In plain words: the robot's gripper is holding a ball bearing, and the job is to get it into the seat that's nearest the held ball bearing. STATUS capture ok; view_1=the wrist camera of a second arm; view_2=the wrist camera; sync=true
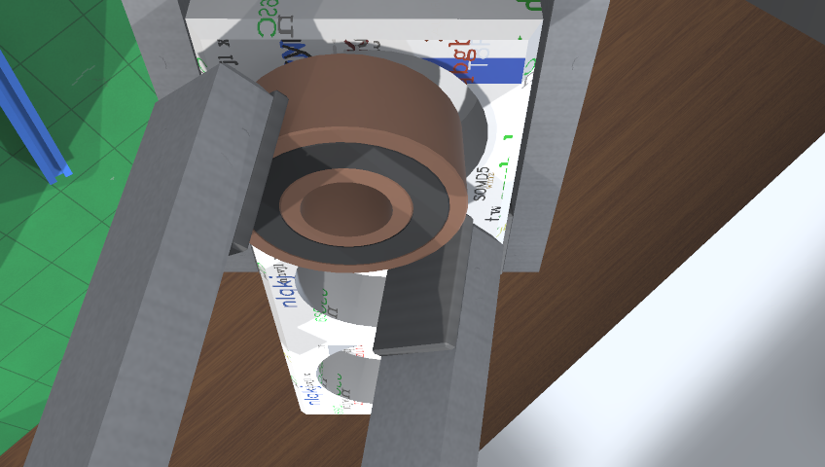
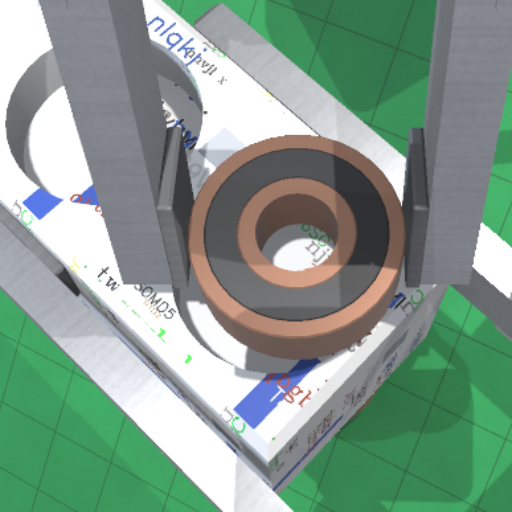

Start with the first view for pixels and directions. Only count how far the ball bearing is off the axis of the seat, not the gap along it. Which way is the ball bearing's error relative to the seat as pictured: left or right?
Left
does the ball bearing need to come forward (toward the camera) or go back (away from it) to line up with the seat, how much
back, 1.8 mm
